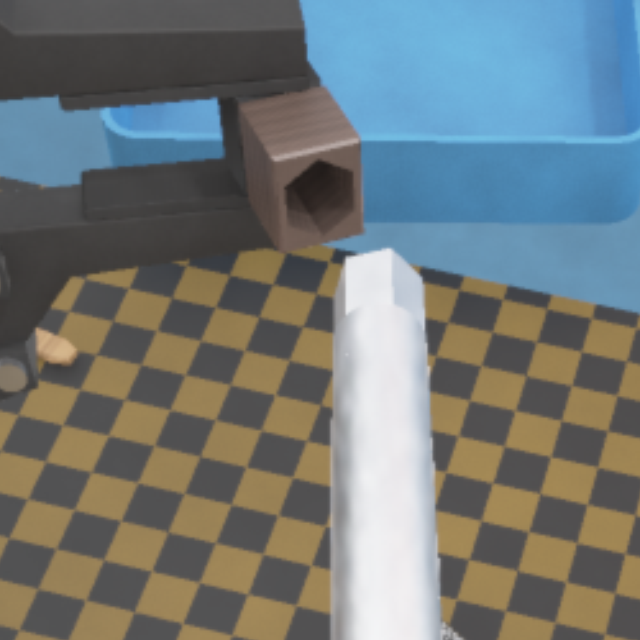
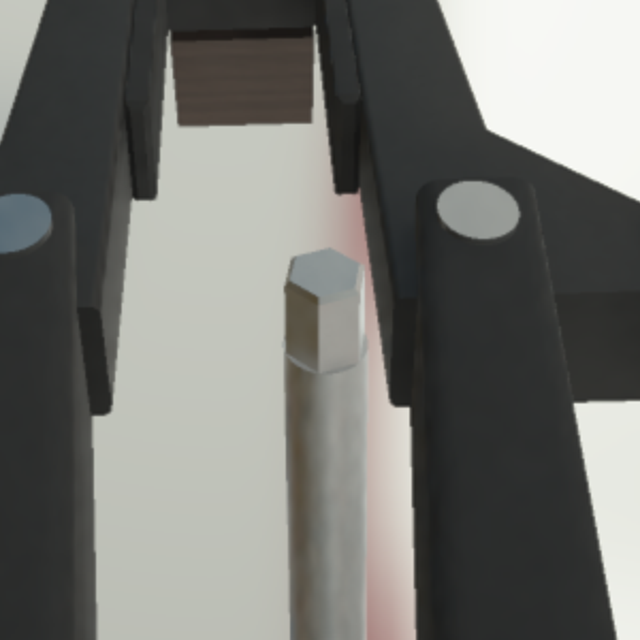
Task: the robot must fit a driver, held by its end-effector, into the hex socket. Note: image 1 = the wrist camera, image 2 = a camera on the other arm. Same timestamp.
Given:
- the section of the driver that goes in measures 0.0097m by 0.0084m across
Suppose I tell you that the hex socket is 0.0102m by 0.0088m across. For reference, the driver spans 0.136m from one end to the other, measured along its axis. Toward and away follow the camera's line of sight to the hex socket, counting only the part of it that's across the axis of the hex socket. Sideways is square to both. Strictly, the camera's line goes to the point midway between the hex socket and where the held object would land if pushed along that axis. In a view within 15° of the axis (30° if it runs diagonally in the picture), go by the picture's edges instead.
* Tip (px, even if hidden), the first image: (378, 284)
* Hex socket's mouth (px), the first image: (320, 198)
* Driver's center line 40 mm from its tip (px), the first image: (384, 553)
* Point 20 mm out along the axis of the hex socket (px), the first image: (379, 293)
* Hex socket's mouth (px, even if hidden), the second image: (244, 80)
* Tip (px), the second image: (324, 271)
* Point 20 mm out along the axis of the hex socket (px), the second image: (248, 196)
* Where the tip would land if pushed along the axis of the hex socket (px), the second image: (331, 108)
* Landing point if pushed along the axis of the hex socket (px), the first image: (286, 139)

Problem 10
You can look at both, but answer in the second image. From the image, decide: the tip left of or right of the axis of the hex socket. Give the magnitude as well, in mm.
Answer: Right, 8 mm

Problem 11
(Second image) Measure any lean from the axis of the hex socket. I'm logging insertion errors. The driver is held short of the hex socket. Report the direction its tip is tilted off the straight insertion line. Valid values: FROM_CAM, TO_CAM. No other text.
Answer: FROM_CAM

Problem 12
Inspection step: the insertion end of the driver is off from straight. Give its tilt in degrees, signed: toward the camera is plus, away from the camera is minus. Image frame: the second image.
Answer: -20°

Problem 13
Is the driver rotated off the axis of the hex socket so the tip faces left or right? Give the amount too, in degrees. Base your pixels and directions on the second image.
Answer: Left, 1°

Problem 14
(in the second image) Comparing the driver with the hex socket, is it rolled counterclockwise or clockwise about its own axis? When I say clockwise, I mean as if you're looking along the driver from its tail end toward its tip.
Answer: Clockwise

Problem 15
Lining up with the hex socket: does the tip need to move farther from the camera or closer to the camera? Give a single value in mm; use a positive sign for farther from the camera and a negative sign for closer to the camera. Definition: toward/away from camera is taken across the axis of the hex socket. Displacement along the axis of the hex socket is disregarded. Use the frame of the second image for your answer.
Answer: 3

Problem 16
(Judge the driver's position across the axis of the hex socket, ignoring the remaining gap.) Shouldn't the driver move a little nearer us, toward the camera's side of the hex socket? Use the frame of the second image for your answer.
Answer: No

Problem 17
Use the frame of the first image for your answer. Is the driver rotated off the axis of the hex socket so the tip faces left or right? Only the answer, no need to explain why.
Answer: Right
